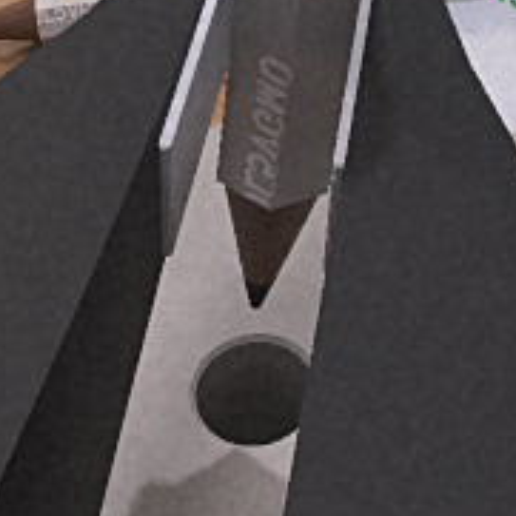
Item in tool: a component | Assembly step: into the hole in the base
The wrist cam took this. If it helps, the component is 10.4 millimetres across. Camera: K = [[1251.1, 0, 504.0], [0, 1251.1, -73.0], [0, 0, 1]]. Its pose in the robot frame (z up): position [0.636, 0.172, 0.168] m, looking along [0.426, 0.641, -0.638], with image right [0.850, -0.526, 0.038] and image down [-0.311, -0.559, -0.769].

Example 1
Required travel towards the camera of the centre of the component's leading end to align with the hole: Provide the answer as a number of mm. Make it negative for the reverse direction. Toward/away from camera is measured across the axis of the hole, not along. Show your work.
Leading end at [255, 304], hole at [256, 388]
Gap along the axis ≈ 15.0 mm
Pushed straight in, it lands at [251, 401]
Its miss has a component of 12.3 px closer to the camera
Scale that way ≈ 9.22 px/mm
Offset = 12.3 / 9.22 = 1.3 mm
So: -1.3
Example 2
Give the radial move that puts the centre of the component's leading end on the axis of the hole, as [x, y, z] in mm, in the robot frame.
[0.9, 1.0, -0.1]
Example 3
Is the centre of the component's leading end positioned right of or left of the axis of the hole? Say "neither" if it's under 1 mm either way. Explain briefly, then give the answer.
Leading end at [255, 304], hole at [256, 388]
Gap along the axis ≈ 15.0 mm
Pushed straight in, it lands at [251, 401]
Its miss has a component of 4.1 px left
Scale that way ≈ 10.51 px/mm
Offset = 4.1 / 10.51 = 0.4 mm
So: neither
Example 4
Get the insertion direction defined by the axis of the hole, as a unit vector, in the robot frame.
[-0.12, 0.00, -0.99]
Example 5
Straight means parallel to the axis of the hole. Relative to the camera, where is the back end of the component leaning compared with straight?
Away from the camera
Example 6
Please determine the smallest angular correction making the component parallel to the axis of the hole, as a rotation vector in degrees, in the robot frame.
[1, -5, 0]
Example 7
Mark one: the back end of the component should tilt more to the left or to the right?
left
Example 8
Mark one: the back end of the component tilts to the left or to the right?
right
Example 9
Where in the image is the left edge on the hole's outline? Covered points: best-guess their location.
[195, 390]
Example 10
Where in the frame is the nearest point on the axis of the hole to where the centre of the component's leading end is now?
[260, 291]
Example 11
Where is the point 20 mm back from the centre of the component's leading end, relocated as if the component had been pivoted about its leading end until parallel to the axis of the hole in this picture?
[262, 148]
